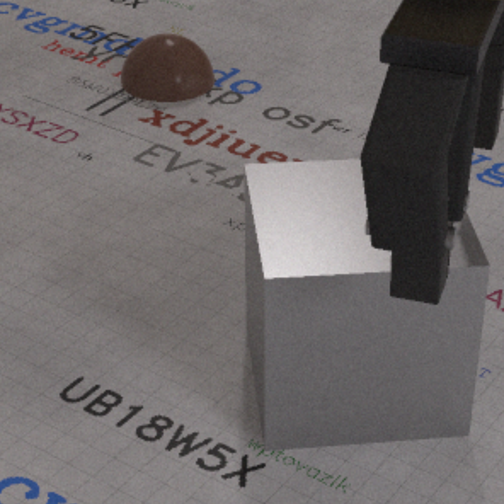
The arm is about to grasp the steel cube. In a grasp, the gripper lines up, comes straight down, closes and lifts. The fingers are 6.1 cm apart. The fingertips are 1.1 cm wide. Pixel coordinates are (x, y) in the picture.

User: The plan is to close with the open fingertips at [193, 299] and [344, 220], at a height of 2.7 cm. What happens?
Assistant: It slips out of the fingers as they lift.
